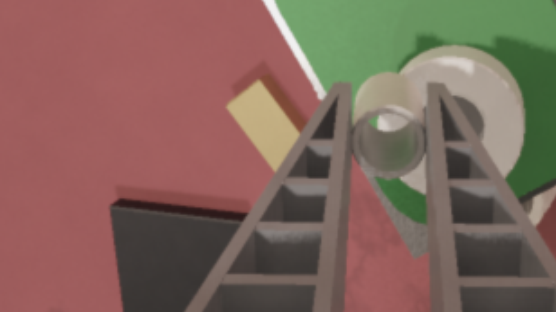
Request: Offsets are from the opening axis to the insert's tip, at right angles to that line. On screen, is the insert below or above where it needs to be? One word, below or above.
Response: above

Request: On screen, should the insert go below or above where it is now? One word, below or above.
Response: below

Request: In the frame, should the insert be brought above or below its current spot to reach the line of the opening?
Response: Below

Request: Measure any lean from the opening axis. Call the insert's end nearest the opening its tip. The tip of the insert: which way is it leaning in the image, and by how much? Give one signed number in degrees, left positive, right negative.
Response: 6°

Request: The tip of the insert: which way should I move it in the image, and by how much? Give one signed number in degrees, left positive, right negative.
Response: -6°

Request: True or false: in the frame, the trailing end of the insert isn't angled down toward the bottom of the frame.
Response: False

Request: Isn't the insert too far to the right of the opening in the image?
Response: No

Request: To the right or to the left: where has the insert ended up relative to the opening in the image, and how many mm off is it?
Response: To the left, 9.3 mm
